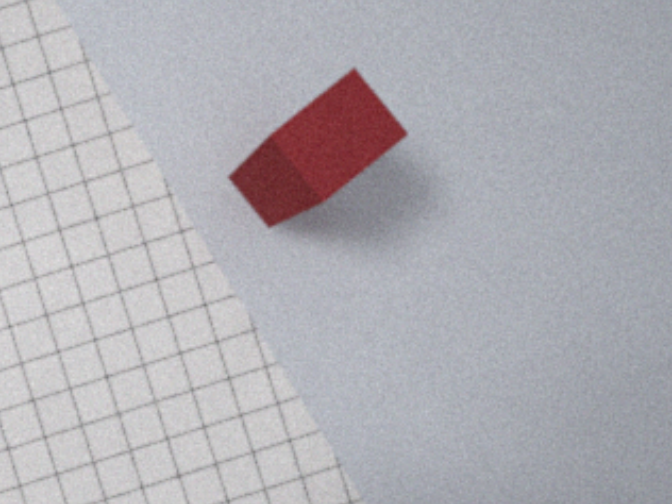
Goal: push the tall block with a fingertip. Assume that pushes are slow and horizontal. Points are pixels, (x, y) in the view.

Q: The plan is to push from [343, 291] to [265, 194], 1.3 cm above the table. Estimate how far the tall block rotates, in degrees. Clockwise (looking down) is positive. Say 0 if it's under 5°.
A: 42
